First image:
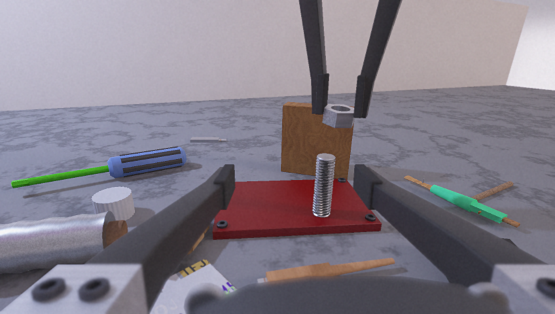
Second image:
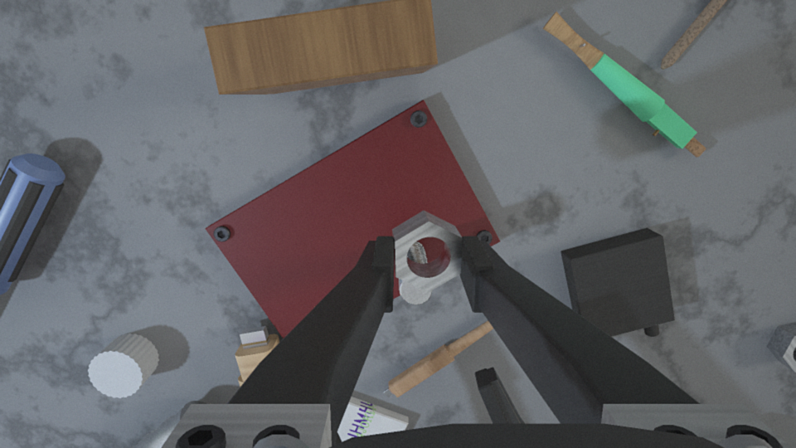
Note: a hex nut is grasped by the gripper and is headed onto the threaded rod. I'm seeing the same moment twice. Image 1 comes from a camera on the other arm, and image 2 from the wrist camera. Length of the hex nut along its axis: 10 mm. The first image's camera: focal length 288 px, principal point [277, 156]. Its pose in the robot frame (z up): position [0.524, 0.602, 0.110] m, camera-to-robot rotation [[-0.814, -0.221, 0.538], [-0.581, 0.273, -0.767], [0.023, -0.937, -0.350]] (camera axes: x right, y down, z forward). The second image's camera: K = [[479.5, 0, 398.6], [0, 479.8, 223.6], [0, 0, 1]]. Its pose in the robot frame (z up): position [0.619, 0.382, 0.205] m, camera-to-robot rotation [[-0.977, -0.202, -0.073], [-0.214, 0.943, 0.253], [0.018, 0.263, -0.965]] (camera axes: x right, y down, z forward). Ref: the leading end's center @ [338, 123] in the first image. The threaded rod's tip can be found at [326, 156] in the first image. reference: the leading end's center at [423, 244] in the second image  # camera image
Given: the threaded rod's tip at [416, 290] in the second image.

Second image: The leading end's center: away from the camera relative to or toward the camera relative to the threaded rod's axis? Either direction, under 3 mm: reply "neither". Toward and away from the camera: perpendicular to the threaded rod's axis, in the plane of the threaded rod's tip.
toward

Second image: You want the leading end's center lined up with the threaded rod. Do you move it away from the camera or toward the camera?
away

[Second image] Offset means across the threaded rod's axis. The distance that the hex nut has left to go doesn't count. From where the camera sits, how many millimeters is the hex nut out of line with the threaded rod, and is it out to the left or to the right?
5 mm, to the right

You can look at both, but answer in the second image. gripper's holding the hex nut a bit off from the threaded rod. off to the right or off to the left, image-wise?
to the right

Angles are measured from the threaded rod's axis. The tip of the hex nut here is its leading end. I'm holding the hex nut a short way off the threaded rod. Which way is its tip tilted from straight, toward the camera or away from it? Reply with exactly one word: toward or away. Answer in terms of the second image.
toward

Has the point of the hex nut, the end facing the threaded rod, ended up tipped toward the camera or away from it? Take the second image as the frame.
Toward the camera

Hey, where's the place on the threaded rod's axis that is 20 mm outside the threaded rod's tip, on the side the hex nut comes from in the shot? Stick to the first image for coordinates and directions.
[328, 125]

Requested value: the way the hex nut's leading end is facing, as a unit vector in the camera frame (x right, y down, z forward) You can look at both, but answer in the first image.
[-0.06, 0.89, 0.45]

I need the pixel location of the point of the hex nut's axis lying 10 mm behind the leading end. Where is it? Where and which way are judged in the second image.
[428, 257]

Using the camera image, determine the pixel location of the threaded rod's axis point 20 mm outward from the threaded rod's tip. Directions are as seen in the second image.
[419, 315]

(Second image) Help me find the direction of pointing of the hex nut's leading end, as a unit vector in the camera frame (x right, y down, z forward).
[-0.10, -0.34, 0.94]

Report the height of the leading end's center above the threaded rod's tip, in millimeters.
17

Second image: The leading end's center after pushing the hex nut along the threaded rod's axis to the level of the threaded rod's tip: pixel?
[420, 229]

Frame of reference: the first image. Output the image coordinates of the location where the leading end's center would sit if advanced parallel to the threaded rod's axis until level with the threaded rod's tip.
[335, 146]
